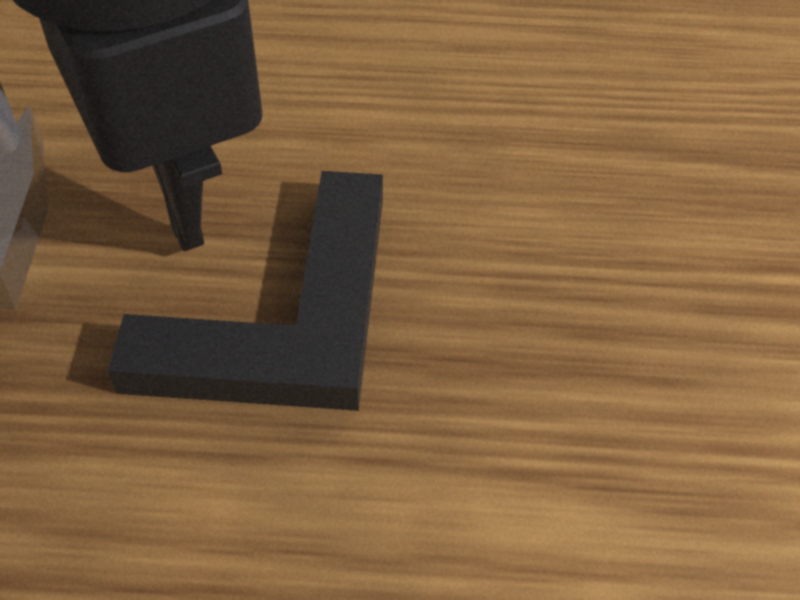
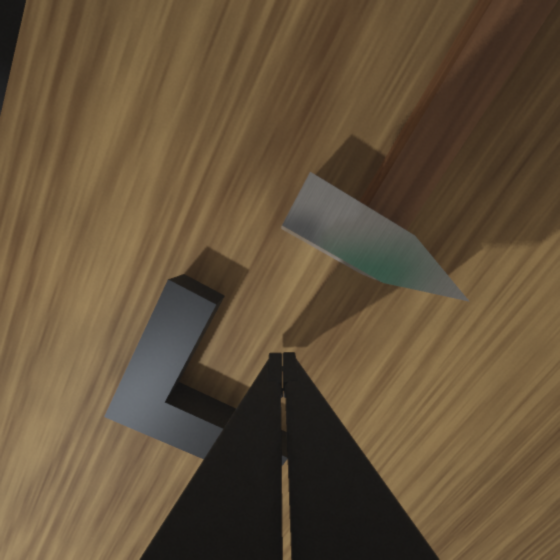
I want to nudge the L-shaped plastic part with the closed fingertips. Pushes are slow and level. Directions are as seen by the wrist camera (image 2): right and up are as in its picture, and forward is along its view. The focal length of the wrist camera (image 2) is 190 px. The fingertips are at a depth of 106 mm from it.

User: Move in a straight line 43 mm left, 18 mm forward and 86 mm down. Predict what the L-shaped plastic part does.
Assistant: It slides, and turns clockwise by about 40° (seen from above).

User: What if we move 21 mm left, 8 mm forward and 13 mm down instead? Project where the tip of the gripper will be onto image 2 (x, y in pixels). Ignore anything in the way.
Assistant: (246, 376)
